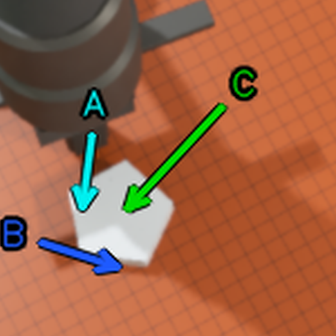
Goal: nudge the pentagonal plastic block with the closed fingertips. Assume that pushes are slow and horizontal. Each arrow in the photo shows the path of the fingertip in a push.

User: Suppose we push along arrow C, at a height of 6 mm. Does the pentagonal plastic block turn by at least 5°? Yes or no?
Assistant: No
